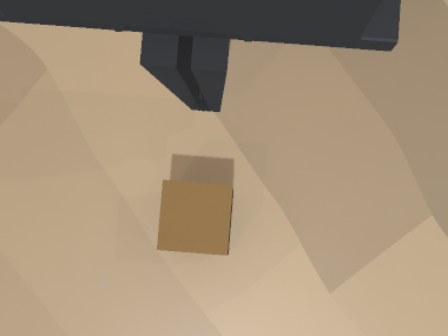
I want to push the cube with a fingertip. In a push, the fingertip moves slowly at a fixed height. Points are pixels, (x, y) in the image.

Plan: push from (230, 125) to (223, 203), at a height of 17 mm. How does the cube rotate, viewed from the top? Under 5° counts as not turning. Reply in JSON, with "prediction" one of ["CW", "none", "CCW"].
{"prediction": "CW"}
